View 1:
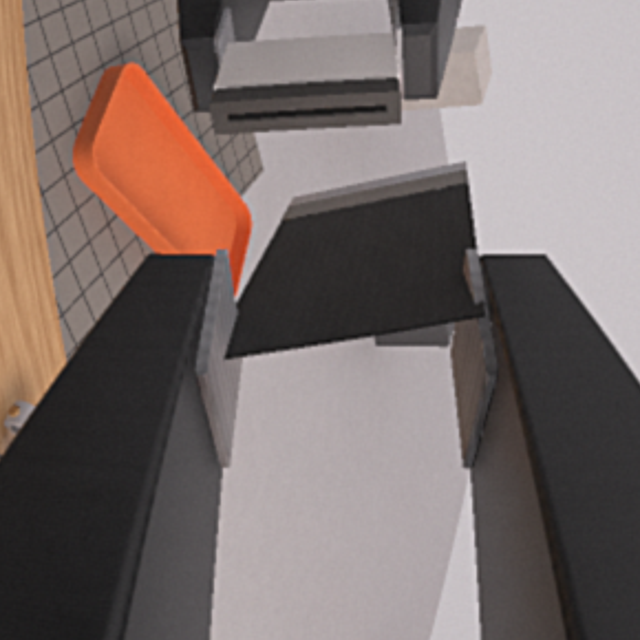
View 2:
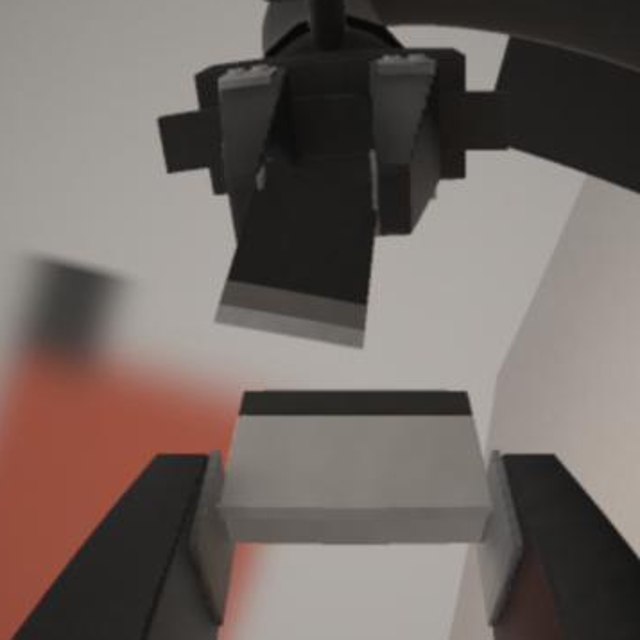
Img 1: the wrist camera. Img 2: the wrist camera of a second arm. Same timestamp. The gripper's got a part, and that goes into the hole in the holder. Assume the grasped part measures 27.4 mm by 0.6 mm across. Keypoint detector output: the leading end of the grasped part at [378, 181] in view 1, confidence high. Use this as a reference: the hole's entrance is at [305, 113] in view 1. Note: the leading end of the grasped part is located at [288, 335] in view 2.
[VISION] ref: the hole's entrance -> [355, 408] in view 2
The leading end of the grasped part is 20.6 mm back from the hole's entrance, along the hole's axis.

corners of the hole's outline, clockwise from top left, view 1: [226, 115], [385, 105], [386, 112], [228, 121]
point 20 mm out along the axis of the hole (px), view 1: [300, 183]
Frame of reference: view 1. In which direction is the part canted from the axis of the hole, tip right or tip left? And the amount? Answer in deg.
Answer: 7 degrees right
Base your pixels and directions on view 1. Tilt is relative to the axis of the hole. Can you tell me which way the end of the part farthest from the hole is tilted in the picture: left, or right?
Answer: Left
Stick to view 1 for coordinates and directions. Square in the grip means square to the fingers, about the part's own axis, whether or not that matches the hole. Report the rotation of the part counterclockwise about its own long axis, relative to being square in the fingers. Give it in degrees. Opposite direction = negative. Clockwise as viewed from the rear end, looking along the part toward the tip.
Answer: 15
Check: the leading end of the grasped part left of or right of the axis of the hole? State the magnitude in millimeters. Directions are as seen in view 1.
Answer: 12.0 mm right
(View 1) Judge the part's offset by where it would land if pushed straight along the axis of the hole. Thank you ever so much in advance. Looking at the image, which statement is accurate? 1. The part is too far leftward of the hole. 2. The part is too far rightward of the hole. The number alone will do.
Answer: 2
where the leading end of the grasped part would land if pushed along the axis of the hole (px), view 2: [276, 407]
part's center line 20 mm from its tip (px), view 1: [366, 229]
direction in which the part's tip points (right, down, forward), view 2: [-0.09, 0.87, -0.49]
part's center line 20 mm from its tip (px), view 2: [304, 256]
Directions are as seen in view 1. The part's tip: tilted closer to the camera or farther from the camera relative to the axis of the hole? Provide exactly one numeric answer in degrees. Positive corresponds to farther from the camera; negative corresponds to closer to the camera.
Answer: 20
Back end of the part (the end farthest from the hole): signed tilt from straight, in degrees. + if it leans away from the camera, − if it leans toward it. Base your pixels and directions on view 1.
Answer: -20°
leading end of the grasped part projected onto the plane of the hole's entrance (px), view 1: [374, 109]
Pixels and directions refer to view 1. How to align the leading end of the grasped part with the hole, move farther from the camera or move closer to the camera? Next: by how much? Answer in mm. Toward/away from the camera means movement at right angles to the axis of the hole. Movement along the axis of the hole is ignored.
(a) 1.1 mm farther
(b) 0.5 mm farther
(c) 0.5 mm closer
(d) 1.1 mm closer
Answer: a
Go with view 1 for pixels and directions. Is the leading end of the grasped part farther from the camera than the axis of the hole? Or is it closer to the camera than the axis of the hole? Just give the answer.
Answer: closer
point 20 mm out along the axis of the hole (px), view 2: [355, 337]
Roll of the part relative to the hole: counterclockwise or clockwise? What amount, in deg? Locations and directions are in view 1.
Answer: 12 degrees counterclockwise
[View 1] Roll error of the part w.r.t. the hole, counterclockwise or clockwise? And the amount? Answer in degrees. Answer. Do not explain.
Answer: 12 degrees counterclockwise
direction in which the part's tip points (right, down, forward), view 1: [0.13, -0.36, 0.92]
